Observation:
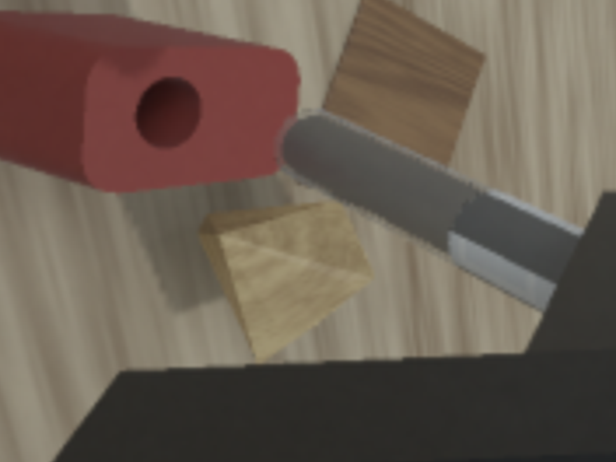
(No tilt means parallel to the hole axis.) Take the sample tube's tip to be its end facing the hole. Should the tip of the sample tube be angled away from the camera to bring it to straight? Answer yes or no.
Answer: no
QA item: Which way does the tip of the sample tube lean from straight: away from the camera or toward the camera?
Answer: The tip leans 11° away from the camera.
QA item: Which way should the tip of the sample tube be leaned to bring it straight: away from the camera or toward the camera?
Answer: The tip should be leaned 11° toward the camera.
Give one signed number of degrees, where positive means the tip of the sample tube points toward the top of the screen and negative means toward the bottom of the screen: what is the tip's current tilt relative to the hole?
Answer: 7
